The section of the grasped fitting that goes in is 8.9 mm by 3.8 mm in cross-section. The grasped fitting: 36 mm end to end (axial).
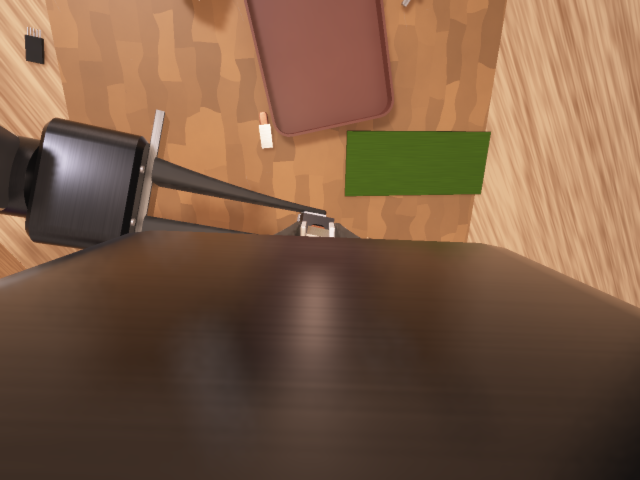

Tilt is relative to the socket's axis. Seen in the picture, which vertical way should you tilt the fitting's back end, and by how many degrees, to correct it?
Up, 11°
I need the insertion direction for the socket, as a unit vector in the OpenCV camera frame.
[-0.24, -0.01, 0.97]
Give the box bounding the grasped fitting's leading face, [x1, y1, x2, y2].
[312, 225, 323, 231]
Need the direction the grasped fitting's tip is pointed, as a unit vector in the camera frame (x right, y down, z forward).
[0.00, -0.20, 0.98]
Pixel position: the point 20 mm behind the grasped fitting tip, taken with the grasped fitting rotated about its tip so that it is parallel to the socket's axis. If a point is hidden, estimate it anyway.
(326, 227)
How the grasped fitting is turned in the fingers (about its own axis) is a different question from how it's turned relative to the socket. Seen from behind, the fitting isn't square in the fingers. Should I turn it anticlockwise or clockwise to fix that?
anticlockwise
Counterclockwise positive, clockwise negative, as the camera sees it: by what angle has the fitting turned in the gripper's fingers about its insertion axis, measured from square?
-10°
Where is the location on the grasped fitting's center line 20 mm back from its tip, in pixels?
(317, 235)
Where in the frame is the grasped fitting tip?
(317, 228)
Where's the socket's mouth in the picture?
(317, 227)
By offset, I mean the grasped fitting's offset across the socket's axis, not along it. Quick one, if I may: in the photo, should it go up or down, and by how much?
Up, 1.5 mm
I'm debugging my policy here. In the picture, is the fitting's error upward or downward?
Downward
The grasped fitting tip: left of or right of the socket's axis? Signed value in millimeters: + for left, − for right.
11.7
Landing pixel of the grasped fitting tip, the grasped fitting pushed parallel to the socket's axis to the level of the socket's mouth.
(301, 229)
